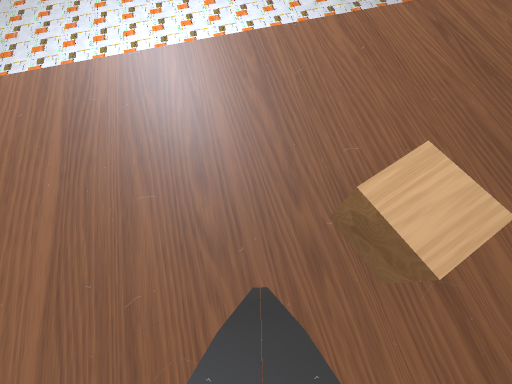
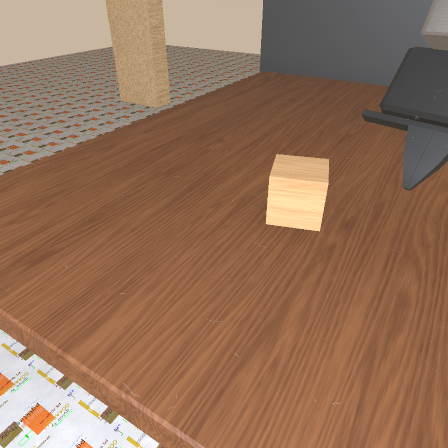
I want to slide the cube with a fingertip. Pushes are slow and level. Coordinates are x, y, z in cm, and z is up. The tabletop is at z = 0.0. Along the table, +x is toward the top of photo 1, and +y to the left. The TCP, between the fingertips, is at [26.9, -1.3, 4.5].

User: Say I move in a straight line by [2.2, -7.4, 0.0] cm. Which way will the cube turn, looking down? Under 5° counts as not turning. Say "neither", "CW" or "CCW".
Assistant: CCW

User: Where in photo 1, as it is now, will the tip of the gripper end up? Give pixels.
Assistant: [419, 239]

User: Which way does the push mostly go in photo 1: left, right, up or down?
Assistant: right

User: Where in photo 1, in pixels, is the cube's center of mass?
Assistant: [403, 217]

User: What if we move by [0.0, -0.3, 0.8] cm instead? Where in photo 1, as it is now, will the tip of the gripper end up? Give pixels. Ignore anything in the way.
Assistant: [268, 290]
